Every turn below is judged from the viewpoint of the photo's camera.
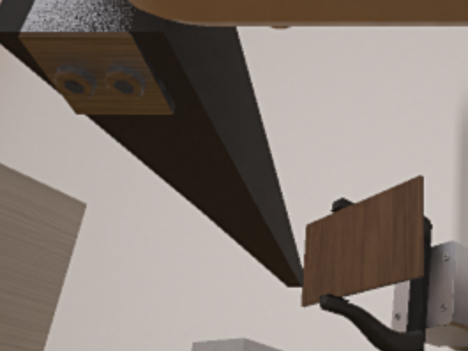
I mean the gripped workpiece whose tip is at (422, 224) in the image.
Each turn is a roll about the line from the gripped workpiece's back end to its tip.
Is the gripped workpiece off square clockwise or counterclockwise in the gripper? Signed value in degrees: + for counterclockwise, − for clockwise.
5
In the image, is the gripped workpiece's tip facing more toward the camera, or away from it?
toward
